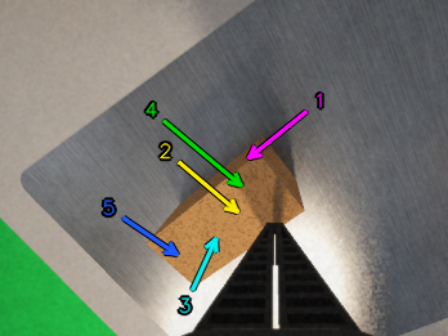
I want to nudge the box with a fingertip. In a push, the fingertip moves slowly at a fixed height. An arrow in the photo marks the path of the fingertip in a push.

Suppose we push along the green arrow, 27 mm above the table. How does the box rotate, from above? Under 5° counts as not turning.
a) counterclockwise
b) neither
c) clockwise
c
